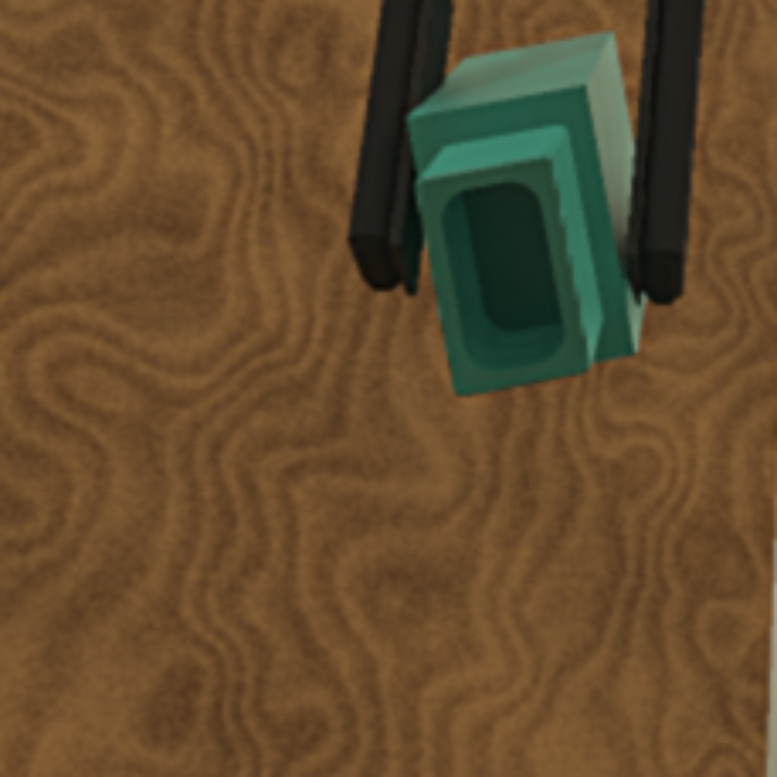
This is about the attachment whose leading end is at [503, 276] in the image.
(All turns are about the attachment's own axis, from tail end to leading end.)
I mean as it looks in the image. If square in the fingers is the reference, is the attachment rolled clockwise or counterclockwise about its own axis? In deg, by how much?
counterclockwise, 13.6°
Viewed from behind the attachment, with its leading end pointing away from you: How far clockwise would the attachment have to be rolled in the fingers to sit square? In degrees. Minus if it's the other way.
-13.6
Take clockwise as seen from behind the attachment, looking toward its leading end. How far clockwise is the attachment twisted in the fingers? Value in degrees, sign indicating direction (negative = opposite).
13.6
